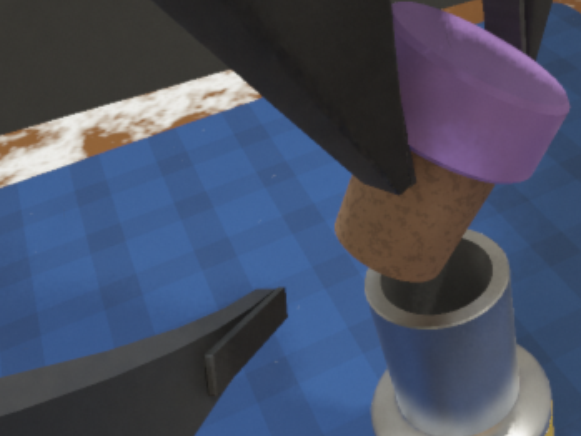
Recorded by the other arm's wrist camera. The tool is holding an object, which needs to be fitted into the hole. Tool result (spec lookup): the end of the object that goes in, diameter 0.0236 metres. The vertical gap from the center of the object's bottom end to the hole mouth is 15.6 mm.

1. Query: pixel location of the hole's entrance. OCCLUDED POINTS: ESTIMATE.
(436, 273)
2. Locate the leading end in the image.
(389, 244)
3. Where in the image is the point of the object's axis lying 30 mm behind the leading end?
(458, 102)
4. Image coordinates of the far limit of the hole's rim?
(427, 237)
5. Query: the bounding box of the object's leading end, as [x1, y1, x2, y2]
[334, 210, 441, 281]
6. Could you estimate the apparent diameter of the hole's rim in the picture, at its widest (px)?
113 px
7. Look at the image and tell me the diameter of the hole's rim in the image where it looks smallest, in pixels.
78 px
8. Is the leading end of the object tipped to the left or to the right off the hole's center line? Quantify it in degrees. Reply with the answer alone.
left, 34°
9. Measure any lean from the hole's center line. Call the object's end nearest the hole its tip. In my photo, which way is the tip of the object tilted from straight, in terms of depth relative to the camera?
Toward the camera
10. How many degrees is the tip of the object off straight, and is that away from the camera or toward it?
6°, toward the camera
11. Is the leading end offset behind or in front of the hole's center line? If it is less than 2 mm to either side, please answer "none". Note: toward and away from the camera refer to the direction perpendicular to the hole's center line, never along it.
in front
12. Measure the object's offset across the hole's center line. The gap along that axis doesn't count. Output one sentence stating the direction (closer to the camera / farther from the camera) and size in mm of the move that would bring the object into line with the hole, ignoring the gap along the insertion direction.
Move it 6.3 mm farther from the camera.
